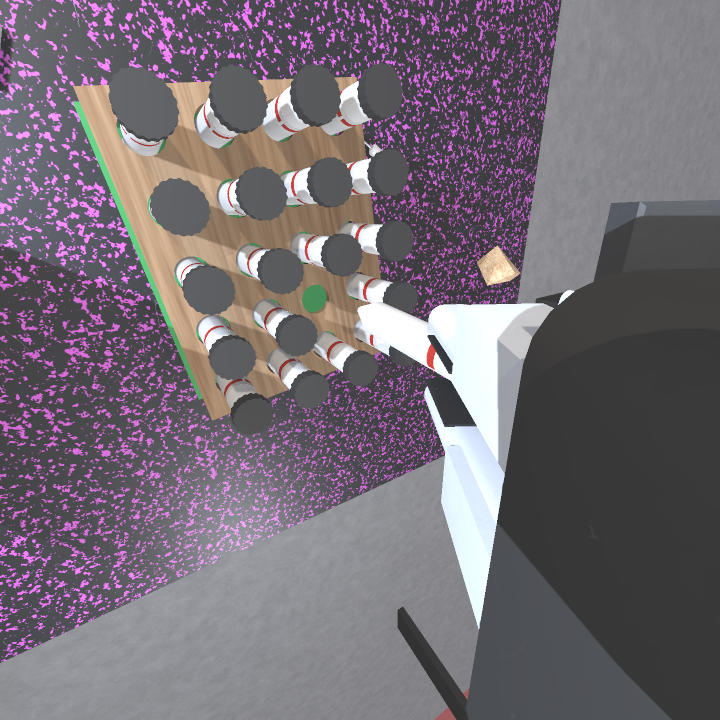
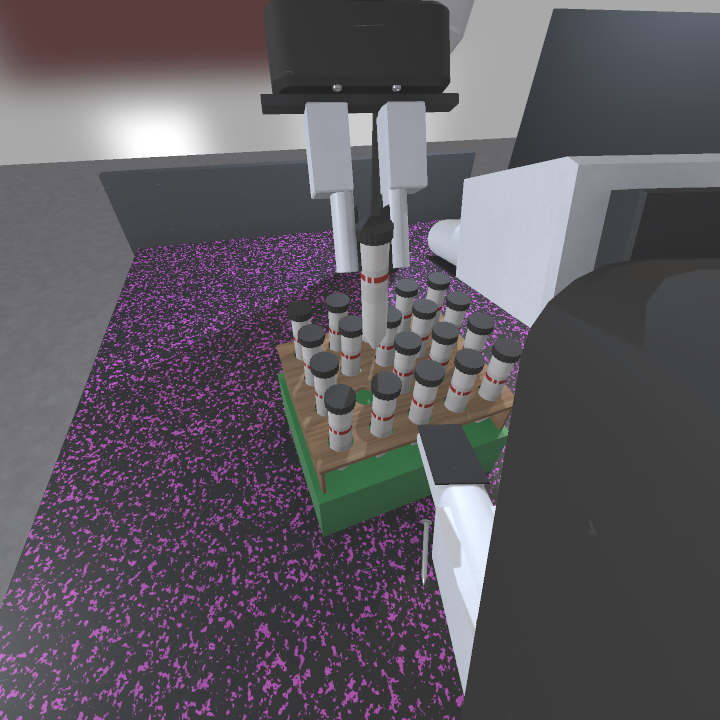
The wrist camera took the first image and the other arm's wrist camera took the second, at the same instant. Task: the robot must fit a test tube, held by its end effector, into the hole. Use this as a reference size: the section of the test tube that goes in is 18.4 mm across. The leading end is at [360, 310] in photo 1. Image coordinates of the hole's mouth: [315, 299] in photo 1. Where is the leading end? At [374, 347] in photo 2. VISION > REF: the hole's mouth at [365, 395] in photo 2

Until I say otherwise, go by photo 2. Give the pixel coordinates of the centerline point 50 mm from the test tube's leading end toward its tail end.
[374, 297]
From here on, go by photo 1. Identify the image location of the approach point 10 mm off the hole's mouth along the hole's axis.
[321, 301]
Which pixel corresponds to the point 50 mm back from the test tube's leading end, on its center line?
[415, 338]
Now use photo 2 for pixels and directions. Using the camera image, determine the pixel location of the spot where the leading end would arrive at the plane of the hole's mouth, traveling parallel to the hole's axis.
[371, 396]
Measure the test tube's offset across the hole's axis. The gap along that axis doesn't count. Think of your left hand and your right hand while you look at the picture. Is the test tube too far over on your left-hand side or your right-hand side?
It's too far over on the right-hand side.
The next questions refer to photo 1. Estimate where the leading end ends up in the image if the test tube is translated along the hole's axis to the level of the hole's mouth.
[317, 291]
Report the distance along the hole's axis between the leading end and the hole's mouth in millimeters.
61.7 mm
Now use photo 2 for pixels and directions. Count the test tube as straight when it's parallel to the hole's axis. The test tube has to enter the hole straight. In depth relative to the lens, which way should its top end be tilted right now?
Away from the lens
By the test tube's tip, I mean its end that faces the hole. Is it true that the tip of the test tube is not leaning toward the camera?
Yes
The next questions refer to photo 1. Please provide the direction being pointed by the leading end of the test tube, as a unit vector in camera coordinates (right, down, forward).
[-0.53, -0.38, 0.76]
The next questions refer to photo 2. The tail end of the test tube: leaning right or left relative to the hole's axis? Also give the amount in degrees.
Left, 3°
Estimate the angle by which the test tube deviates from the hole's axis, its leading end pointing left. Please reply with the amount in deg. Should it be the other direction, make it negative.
-3
